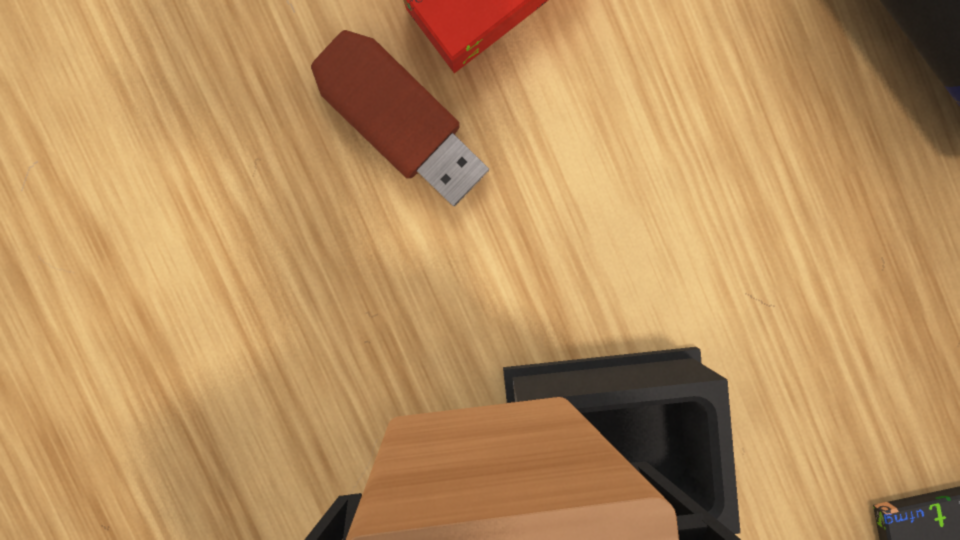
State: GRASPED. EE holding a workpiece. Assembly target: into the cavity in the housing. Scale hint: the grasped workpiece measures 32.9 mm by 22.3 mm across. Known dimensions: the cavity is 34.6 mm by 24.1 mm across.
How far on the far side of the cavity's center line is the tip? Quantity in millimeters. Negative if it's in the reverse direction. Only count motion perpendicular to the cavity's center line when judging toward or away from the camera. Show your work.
Tip at (485, 469), cavity at (629, 467)
Gap along the axis ≈ 17.9 mm
Pushed straight in, it lands at (485, 436)
Its miss has a component of 75.4 px towards the camera
Scale that way ≈ 4.77 px/mm
Offset = 75.4 / 4.77 = 15.8 mm
Answer: -15.8

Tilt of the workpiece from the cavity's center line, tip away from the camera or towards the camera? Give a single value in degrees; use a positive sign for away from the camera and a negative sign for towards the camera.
3

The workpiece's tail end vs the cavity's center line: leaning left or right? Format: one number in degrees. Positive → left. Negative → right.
-5

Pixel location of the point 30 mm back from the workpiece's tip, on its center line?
(500, 539)

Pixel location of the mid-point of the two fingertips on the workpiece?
(493, 487)

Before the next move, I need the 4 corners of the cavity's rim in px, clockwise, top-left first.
(540, 419), (708, 401), (718, 515), (551, 533)

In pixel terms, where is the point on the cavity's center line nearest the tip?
(653, 505)
